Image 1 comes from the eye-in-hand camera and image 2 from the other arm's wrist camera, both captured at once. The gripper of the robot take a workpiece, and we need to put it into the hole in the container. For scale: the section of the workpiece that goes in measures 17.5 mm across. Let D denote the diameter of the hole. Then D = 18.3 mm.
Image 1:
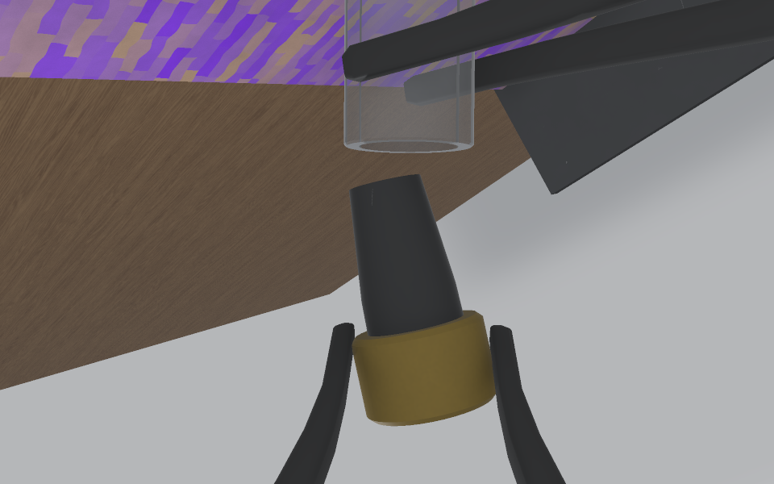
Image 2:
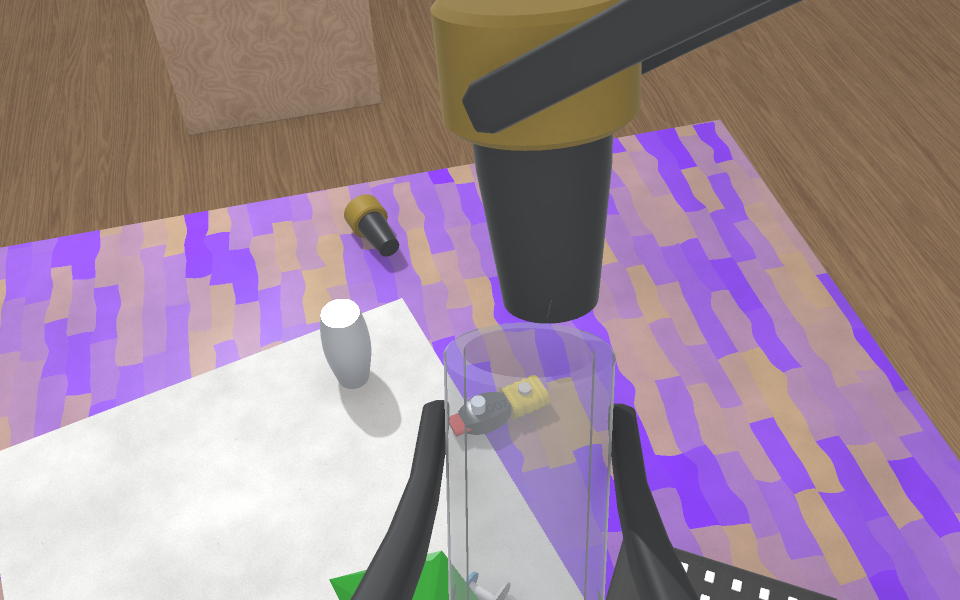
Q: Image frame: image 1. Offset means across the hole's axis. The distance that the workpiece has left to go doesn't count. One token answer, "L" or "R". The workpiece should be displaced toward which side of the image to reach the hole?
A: R
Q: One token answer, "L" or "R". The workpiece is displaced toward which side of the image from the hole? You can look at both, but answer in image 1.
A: L
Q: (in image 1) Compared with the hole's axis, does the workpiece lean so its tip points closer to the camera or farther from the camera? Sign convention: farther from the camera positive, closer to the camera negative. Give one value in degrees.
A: +1
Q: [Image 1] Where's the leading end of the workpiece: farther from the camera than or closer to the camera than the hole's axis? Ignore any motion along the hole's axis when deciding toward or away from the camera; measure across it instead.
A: closer
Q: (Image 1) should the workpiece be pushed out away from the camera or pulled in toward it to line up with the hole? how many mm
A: pushed out away from the camera, 1.3 mm
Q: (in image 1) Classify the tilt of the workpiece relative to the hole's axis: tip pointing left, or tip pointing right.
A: left
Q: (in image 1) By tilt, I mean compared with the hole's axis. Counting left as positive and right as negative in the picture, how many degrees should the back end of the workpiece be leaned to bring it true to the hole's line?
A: 13°
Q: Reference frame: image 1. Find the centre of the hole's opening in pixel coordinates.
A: (408, 146)
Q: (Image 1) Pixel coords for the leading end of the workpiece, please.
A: (384, 182)
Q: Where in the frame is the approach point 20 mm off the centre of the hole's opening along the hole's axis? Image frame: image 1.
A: (407, 255)
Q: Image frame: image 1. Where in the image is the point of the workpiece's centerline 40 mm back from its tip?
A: (431, 397)
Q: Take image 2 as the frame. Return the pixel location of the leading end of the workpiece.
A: (550, 297)
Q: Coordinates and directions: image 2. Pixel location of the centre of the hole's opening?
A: (529, 351)
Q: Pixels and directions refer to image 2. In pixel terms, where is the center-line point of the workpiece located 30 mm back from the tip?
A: (539, 88)
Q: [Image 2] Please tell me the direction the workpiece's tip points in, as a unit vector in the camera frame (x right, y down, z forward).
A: [0.09, 0.85, 0.52]
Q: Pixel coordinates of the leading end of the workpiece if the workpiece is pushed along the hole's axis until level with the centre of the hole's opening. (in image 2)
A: (549, 342)
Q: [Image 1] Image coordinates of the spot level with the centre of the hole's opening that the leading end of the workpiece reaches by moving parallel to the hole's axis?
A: (384, 146)
